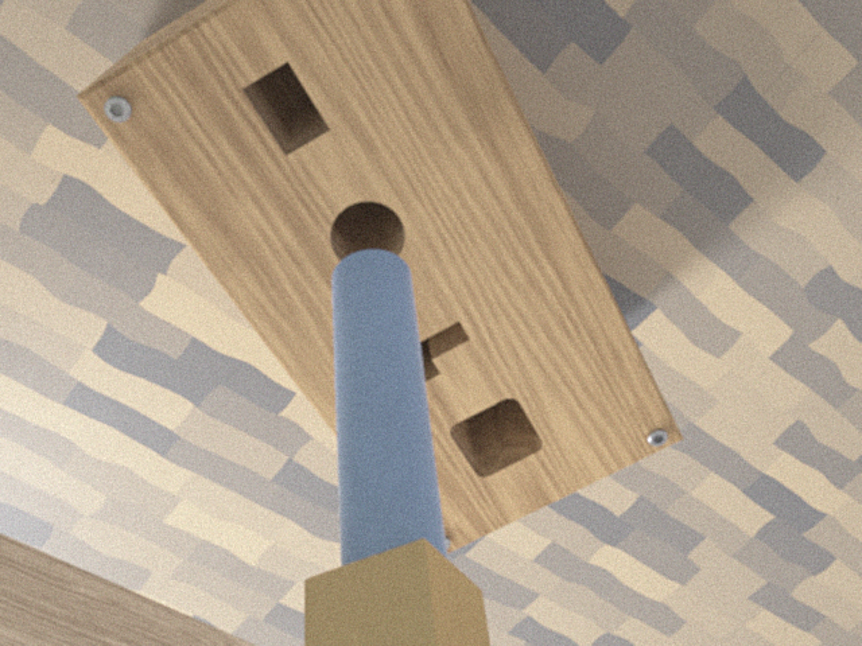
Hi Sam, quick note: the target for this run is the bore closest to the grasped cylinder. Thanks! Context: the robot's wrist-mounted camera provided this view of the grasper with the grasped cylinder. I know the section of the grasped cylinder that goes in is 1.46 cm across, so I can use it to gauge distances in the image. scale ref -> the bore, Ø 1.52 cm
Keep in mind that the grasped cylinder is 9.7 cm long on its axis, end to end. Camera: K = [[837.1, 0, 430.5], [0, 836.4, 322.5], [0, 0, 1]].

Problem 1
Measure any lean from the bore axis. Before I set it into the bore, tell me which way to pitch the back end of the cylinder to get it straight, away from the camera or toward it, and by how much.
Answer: Toward the camera by 18°
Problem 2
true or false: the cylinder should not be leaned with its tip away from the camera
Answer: false
